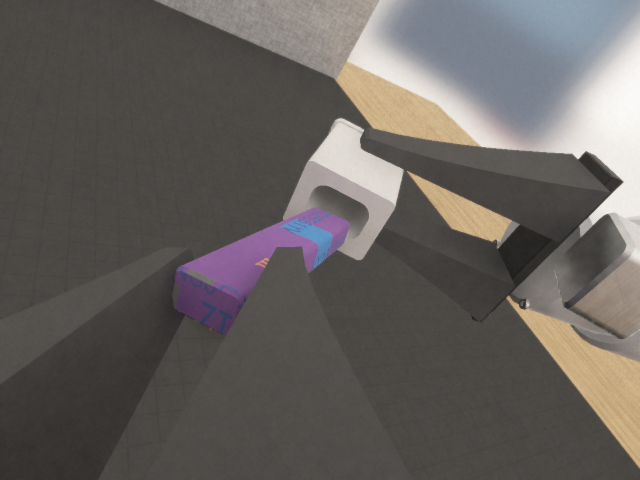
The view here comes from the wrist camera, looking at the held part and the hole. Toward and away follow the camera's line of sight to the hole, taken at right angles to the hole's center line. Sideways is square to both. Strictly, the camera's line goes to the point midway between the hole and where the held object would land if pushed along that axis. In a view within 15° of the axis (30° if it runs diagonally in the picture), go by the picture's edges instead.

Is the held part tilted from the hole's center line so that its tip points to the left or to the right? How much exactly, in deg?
right, 12°

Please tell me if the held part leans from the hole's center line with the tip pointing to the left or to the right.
right

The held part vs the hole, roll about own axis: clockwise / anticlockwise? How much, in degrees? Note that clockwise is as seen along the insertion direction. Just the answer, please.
anticlockwise, 10°

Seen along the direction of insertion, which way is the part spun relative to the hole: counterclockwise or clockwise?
It's spun counterclockwise.

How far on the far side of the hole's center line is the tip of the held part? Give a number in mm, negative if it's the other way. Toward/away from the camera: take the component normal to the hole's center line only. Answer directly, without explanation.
+3.4

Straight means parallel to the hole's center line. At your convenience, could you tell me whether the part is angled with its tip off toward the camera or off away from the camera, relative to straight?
Away

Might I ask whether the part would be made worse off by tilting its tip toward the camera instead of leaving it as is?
No

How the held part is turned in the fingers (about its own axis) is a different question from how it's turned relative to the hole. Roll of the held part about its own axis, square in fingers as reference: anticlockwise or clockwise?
clockwise
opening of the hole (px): (336,213)
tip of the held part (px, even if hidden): (327,226)
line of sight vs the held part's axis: 22°
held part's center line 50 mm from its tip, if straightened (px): (276,330)
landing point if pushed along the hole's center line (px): (330,219)
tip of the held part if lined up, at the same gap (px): (333,219)
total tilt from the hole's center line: 18°
